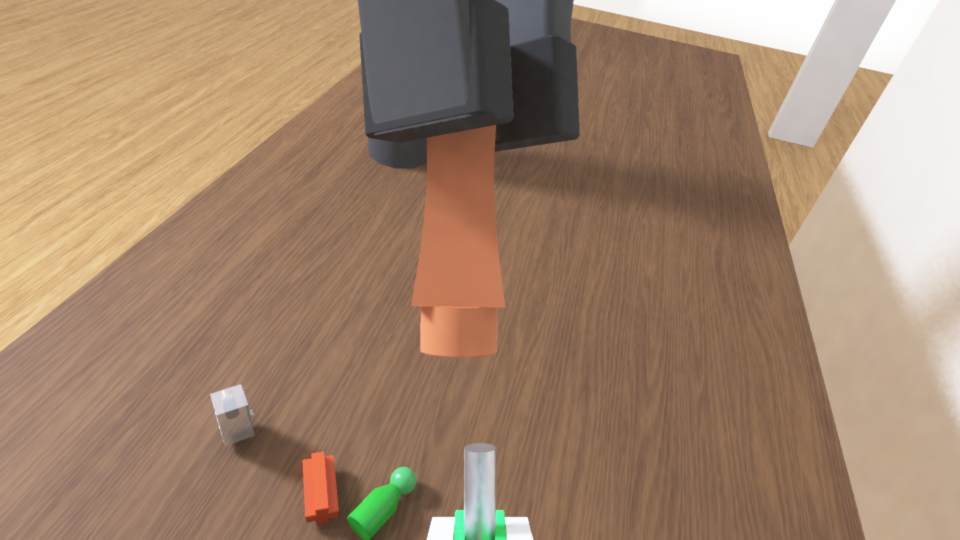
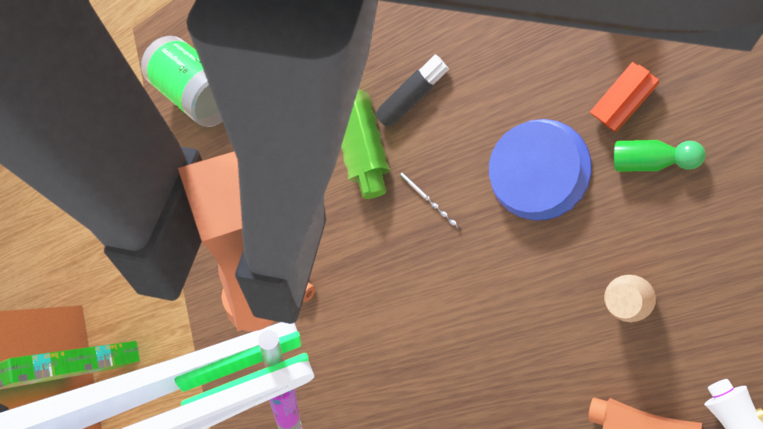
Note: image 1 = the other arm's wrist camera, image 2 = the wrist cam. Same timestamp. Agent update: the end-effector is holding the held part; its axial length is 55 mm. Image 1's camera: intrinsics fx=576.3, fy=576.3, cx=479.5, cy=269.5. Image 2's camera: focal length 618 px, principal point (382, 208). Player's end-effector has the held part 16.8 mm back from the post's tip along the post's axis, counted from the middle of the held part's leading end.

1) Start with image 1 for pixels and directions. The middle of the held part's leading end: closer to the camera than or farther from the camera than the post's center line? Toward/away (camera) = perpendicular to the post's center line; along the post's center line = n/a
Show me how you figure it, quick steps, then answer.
Image 1: leading end at (458, 352), post at (479, 447)
Image 2: leading end at (253, 306), post at (268, 339)
Let g be the gap along the axis, d the offset away from image 1's camera, and s the offset to the right in image 1
s ≈ -3.7 mm
In image 1 it looks 15.8 mm out along the axis: 0.96 g + 0.29 d + 0.01 s = 15.8
In image 2 it looks -1.5 mm across the axis (right is positive): 0.99 d + 0.11 s = -1.5
Solving: g = 16.8 mm, d = -1.1 mm
So: closer
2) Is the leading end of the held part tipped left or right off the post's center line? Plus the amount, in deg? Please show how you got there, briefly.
Leading end at (458, 352)
30 mm back along its center line: (461, 178)
If it were straight, that would be at (458, 178)
The difference has a component of 2.5 px right
At about 5.79 px/mm, that's 2.5 / 5.79 = 0.4 mm
Its tail end leans asin(0.4 / 30) = 1° that way, so its leading end points left
So: 1 deg left
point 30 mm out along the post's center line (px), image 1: (479, 275)
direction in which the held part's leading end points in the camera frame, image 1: [-0.01, 1.00, 0.00]
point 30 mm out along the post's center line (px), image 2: (257, 297)
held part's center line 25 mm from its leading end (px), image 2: (241, 264)
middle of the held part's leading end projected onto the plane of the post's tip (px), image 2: (260, 329)
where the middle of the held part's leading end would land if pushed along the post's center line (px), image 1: (458, 449)
